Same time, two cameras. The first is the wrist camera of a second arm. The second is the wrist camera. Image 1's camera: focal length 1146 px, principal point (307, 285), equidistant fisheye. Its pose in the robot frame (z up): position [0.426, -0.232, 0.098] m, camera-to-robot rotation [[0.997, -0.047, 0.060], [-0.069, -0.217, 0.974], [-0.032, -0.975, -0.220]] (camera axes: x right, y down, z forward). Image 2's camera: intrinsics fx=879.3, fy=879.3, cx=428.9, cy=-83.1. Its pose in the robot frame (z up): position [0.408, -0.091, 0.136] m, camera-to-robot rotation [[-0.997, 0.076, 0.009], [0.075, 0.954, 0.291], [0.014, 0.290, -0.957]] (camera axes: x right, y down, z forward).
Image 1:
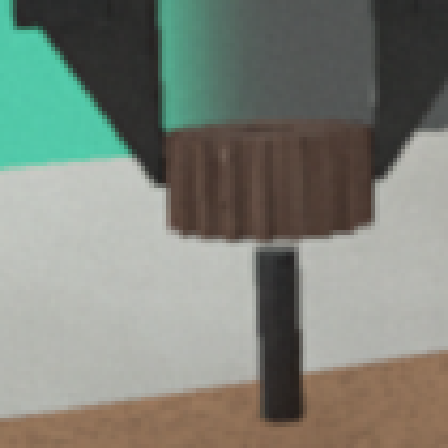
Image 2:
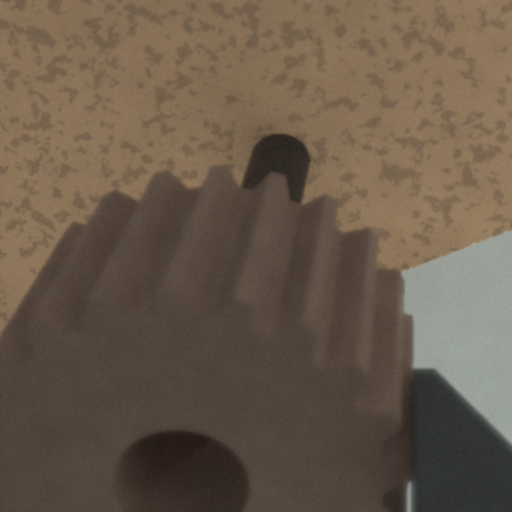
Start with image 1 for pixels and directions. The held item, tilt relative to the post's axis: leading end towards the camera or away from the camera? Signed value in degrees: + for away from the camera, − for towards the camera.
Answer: +1

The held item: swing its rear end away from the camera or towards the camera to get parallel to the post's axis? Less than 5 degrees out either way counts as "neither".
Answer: neither

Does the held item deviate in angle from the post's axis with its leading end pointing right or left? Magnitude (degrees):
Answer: 0 degrees

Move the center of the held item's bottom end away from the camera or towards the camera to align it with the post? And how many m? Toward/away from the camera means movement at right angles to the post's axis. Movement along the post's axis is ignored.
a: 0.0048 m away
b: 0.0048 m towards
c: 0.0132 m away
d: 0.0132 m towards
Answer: a

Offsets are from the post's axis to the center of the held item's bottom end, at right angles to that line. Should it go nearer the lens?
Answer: No
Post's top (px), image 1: (276, 249)
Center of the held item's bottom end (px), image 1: (271, 223)
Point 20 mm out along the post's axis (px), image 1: (272, 141)
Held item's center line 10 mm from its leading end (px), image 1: (269, 168)
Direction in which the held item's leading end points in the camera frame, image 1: [0.03, 0.97, 0.23]
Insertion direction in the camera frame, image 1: [0.03, 0.98, 0.22]
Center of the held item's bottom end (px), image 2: (226, 329)
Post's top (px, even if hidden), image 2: (235, 327)
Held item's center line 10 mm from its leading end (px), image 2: (202, 411)
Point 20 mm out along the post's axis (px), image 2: (189, 498)
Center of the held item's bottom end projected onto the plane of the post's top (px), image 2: (237, 290)
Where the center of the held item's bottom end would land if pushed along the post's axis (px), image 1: (272, 254)
